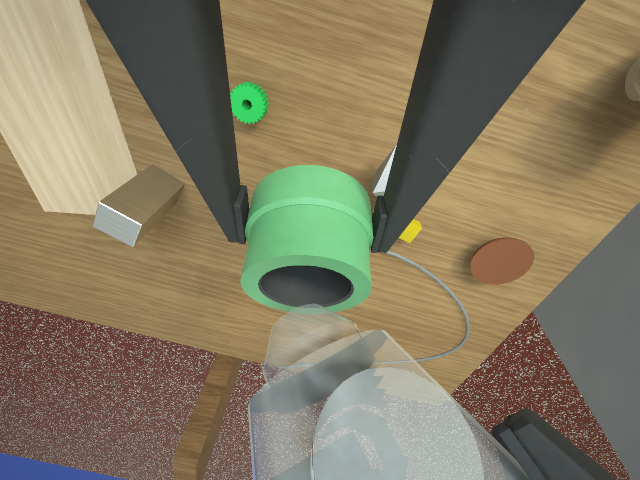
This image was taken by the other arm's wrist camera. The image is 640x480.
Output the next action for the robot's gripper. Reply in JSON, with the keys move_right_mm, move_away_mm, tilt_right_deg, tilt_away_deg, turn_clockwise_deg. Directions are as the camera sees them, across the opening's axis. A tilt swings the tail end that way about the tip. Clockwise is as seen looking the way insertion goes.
{"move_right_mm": 1.7, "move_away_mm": 1.9, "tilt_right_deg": -28, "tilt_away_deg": 5, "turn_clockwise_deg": 0}
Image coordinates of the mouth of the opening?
[306, 289]
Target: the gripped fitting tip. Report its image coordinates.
[297, 320]
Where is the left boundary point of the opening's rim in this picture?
[260, 286]
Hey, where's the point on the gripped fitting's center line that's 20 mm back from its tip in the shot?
[333, 397]
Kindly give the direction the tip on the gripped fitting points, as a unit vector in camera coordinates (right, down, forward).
[-0.44, -0.71, 0.54]
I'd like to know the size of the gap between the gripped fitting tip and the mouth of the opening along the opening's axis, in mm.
10
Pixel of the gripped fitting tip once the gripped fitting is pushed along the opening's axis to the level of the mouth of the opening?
[299, 285]
